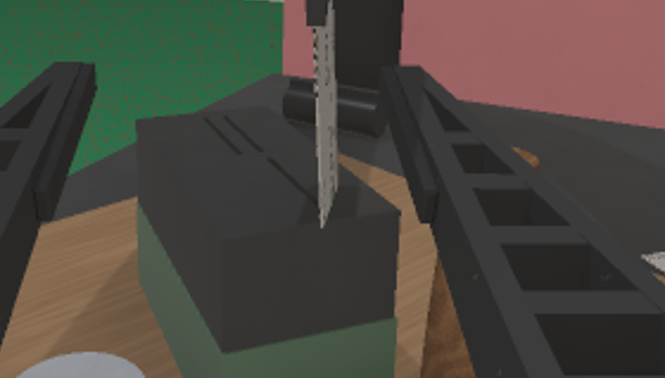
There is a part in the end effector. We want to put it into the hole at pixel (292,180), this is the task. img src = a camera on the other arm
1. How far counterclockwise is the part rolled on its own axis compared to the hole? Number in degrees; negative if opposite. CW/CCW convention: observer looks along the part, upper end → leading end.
-32
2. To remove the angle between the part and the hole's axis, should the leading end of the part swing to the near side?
no
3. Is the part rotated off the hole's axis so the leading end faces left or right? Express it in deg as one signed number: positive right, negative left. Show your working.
Leading end at [330, 203]
50 mm back along its center line: [325, 64]
If it were straight, that would be at [335, 67]
The difference has a component of 10.0 px left
At about 2.93 px/mm, that's 10.0 / 2.93 = 3.4 mm
Its upper end leans asin(3.4 / 50) = 4° that way, so its leading end points right
Answer: 4
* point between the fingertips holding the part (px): [327, 3]
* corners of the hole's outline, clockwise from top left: [265, 158], [271, 157], [325, 207], [318, 208]
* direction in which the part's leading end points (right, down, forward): [0.05, 0.99, 0.15]
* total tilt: 8°
